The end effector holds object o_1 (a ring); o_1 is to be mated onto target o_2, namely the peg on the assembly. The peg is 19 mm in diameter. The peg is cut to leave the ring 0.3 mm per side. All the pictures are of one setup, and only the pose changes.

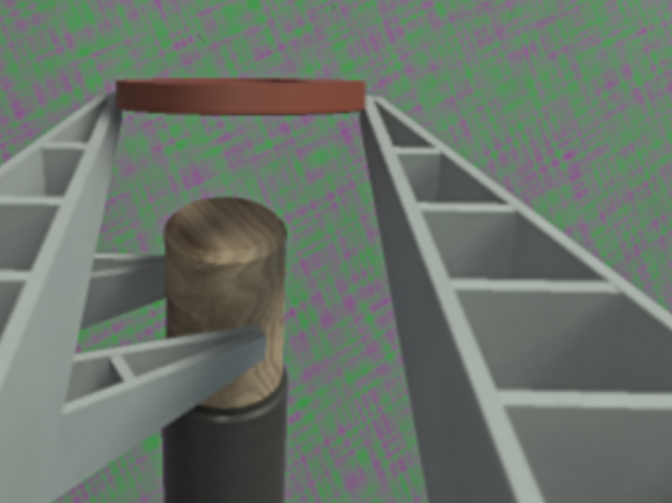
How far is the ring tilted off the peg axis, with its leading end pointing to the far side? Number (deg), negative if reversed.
-21

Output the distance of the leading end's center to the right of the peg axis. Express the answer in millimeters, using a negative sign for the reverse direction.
2

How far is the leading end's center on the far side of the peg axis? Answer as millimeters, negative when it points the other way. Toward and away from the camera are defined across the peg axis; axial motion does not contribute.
0
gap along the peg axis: 19 mm

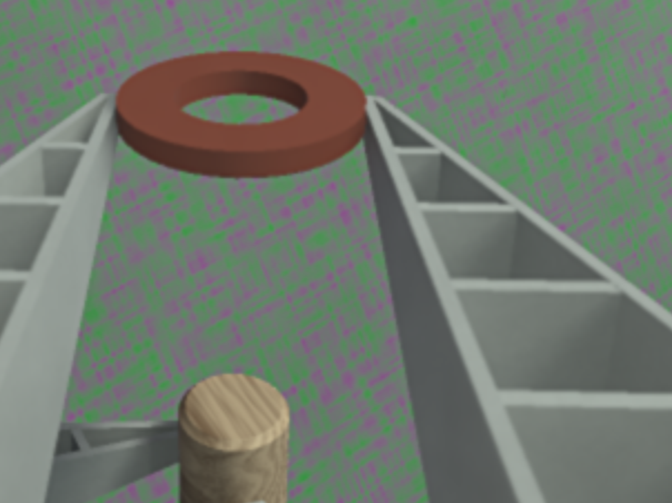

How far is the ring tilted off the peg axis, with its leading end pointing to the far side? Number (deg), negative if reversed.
0

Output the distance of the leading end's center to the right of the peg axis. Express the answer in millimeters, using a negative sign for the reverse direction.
1

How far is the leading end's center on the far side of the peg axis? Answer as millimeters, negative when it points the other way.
-3
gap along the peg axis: 54 mm

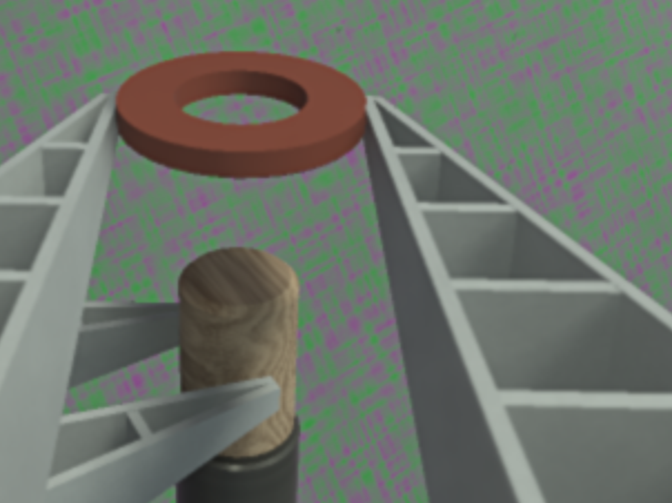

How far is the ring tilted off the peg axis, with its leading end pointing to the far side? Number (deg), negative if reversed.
0

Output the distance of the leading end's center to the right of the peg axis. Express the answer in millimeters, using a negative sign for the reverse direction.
0

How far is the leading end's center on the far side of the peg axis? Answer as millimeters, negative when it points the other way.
0
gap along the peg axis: 26 mm

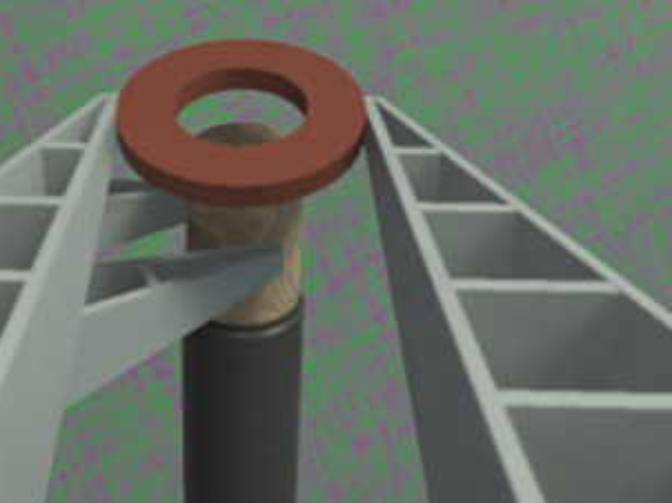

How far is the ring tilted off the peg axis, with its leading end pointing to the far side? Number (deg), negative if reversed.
12

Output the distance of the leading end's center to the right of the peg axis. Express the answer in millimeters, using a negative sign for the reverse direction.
-1

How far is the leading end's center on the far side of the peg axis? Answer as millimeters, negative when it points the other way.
-9
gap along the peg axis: 7 mm

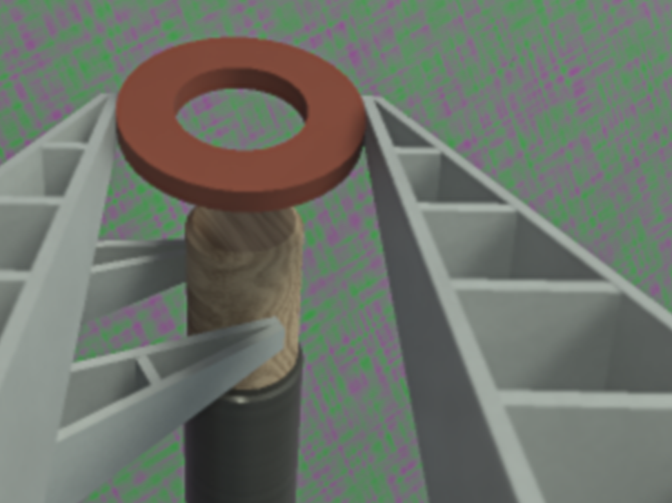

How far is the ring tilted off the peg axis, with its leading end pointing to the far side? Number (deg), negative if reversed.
6

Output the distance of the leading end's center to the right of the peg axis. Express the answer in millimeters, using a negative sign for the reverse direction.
-1

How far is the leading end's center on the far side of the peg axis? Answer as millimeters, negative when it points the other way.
-3
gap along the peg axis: 19 mm

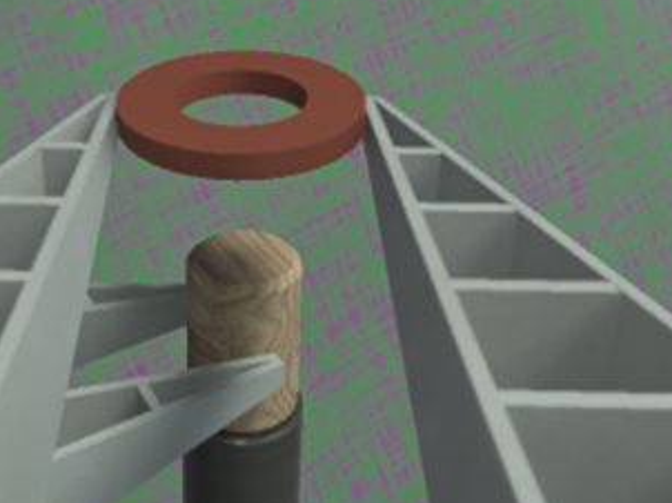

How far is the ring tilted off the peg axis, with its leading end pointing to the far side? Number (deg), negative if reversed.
1

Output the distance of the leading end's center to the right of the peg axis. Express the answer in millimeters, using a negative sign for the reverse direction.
-1

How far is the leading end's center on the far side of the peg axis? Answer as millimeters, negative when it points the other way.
-6
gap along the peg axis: 27 mm
